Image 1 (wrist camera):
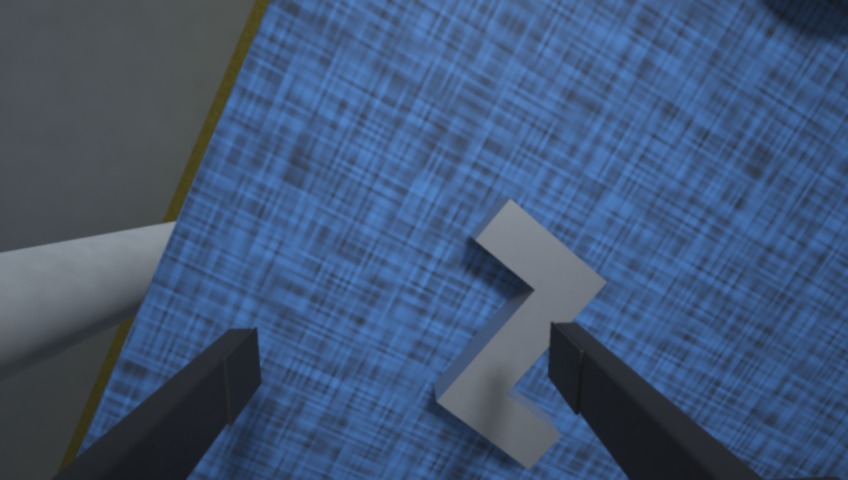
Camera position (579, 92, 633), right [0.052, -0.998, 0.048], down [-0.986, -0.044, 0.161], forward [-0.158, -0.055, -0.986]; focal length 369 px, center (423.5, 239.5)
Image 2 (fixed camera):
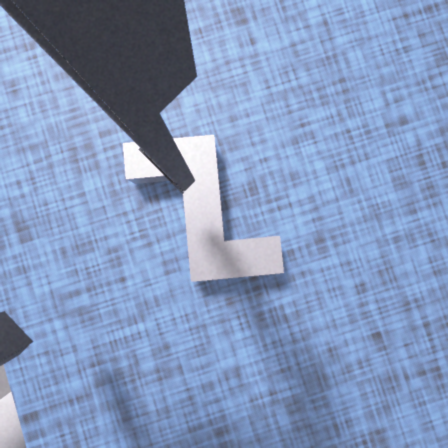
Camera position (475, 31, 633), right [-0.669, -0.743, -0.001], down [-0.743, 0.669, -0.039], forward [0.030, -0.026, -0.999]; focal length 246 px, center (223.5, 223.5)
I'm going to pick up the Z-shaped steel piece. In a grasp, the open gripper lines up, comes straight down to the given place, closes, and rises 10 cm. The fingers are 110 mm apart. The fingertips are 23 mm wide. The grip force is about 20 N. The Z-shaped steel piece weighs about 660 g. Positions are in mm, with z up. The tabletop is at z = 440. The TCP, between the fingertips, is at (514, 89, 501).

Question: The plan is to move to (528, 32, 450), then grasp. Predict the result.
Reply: It's held firmly, and lifts cleanly.
